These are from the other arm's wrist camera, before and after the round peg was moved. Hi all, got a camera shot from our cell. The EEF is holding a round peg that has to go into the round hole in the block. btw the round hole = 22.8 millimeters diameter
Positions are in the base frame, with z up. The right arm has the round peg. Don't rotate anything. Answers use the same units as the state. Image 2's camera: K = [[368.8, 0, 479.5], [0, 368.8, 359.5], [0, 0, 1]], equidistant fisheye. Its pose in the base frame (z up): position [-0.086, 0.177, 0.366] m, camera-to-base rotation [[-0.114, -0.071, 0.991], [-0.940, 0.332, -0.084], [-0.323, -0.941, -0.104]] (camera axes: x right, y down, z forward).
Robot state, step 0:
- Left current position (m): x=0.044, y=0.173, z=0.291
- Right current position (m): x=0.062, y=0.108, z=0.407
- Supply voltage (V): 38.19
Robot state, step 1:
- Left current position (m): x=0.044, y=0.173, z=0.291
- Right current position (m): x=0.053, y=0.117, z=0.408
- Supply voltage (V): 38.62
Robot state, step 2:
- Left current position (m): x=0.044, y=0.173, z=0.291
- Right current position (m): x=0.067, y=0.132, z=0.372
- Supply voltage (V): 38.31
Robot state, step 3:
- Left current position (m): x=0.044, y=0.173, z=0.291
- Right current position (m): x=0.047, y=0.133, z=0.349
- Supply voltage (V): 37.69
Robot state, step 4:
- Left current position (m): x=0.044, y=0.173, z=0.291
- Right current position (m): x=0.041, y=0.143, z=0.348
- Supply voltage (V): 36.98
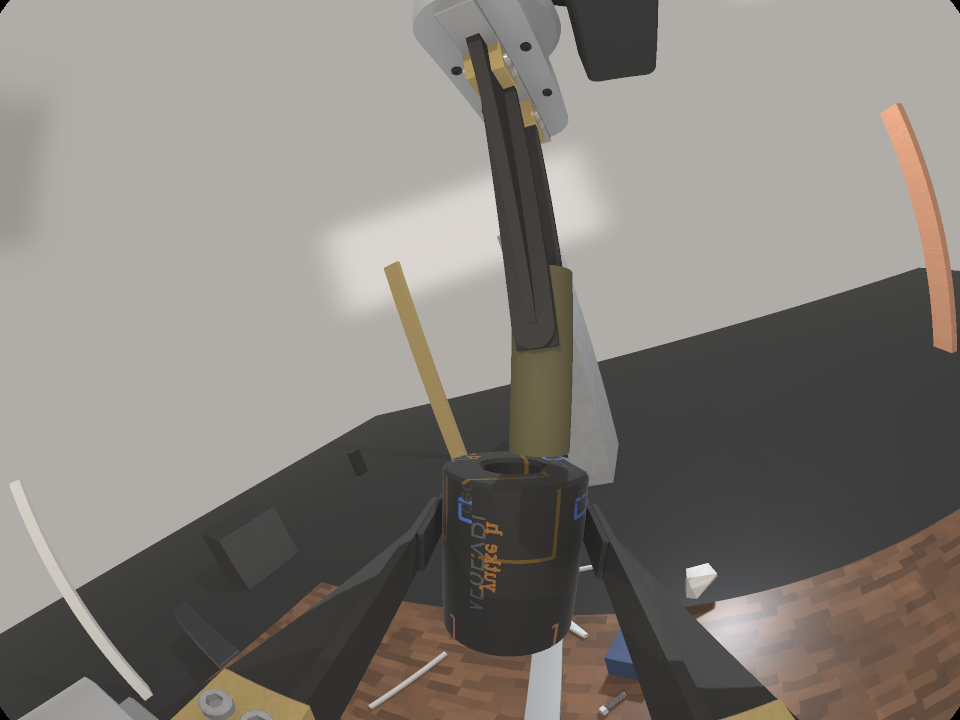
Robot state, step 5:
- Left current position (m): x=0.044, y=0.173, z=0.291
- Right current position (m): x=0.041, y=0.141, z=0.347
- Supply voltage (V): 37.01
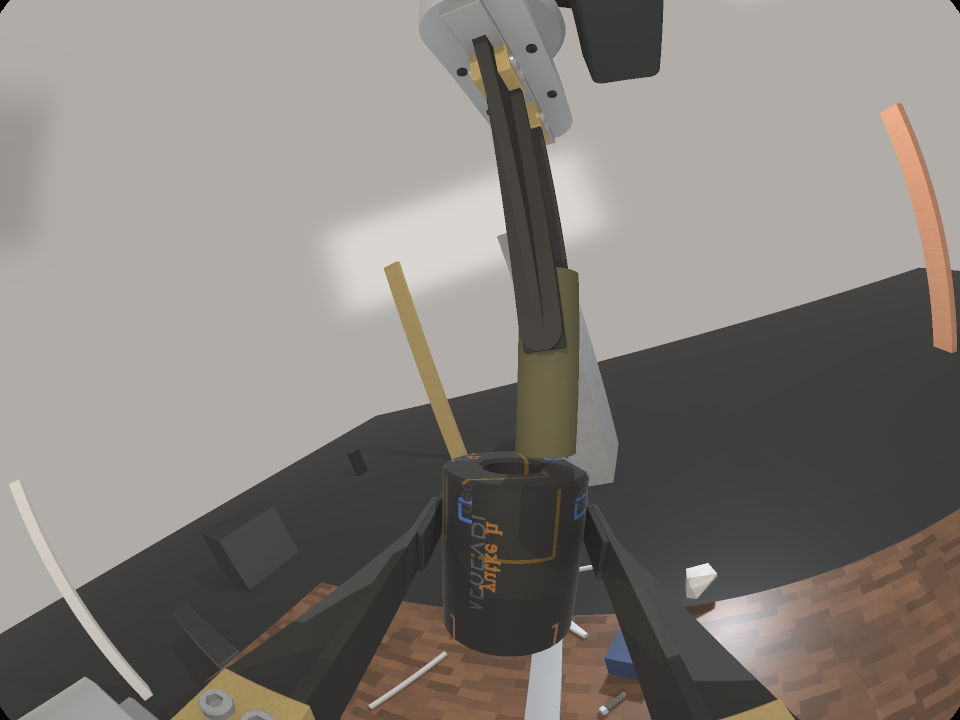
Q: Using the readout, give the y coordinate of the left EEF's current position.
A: 0.173

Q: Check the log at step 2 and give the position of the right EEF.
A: x=0.067, y=0.132, z=0.372

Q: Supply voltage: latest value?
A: 37.01 V
